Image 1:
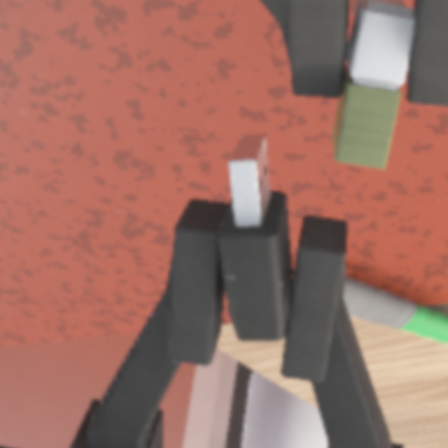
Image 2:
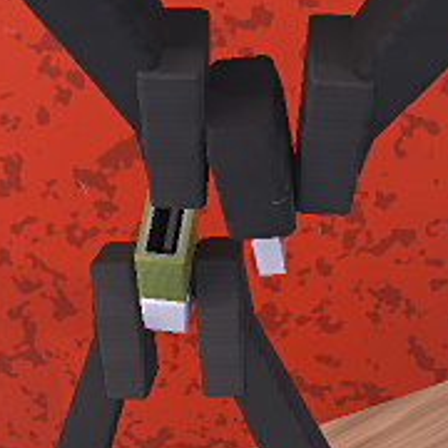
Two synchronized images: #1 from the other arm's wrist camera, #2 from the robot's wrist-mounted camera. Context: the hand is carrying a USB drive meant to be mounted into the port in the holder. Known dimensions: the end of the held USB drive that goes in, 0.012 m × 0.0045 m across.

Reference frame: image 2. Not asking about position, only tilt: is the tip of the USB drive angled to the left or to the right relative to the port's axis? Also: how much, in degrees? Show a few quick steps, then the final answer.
Tip at [273, 247]
30 mm back along its center line: [245, 114]
If it were straight, that would be at [287, 130]
The difference has a component of 42.4 px to the left
At about 7.2 px/mm, that's 42.4 / 7.2 = 5.9 mm
Its tail end leans asin(5.9 / 30) = 11° that way, so its tip points to the right
Final answer: right, 11°
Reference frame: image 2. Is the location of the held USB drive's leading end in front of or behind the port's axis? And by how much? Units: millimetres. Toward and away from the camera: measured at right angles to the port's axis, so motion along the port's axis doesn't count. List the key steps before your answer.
Image 2: tip at [273, 247], port at [166, 223]
Image 1: tip at [247, 147], port at [357, 151]
Let g be the gap along the axis, d the offset away from image 2's camera, and s the offset to the right in image 2
s ≈ 18.2 mm
In image 2 it looks -5.3 mm out along the axis: 0.57 g + 0.82 d - 0.09 s = -5.3
In image 1 it looks 2.6 mm out along the axis: 0.96 g - 0.28 d = 2.6
Solving: g = 1.2 mm, d = -5.3 mm
Final answer: in front, 5.3 mm
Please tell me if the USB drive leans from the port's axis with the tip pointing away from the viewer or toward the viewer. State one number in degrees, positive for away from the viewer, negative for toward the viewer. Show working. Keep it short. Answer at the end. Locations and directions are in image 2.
Tip at [273, 247]
30 mm back along its center line: [245, 114]
If it were straight, that would be at [287, 130]
The difference has a component of 18.1 px away from the viewer
At about 5.3 px/mm, that's 18.1 / 5.3 = 3.4 mm
Its tail end leans asin(3.4 / 30) = 7° that way, so its tip points toward the viewer
Final answer: -7
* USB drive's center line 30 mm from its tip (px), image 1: [262, 297]
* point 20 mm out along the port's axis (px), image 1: [337, 254]
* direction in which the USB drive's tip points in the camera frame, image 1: [-0.01, -0.81, -0.59]
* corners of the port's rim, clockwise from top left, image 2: [157, 192], [187, 195], [175, 255], [145, 252]
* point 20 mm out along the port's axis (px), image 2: [161, 149]
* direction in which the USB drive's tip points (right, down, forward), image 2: [0.16, 0.44, 0.89]
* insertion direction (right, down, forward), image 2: [-0.04, 0.33, 0.94]
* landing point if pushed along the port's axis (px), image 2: [273, 250]
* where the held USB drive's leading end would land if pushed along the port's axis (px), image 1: [248, 140]
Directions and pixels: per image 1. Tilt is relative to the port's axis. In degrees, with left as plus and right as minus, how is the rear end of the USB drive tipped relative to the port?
-12°
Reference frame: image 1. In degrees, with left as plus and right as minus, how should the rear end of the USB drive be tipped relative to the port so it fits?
+12°
